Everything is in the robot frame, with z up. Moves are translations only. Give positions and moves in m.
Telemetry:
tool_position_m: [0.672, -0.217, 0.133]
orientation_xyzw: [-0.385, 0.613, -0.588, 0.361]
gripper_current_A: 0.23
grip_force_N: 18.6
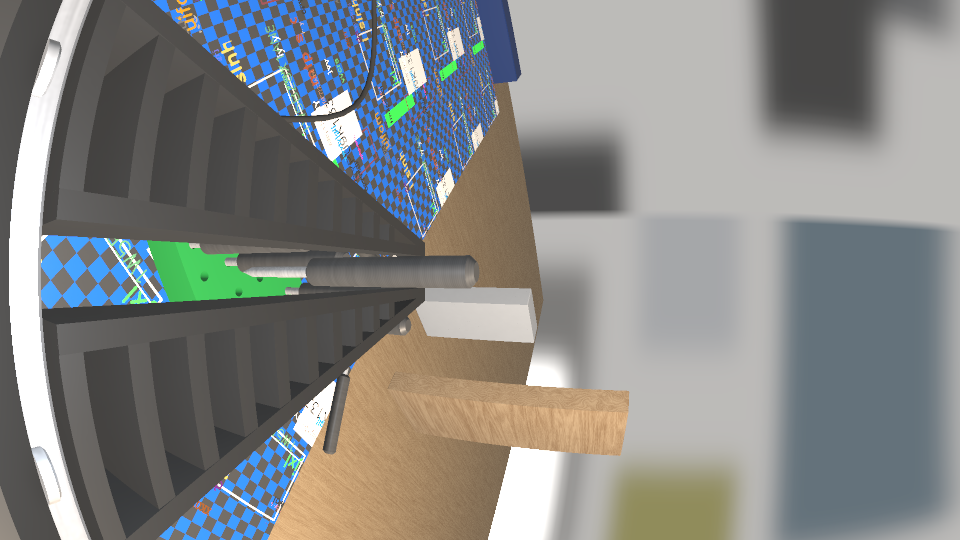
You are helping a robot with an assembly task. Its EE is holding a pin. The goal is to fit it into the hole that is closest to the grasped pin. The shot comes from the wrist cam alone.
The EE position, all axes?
[0.672, -0.217, 0.133]

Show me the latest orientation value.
[-0.385, 0.613, -0.588, 0.361]

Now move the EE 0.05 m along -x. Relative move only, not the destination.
[-0.050, 0.000, 0.000]

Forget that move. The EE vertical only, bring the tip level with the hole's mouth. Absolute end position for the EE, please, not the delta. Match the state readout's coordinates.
[0.672, -0.217, 0.105]
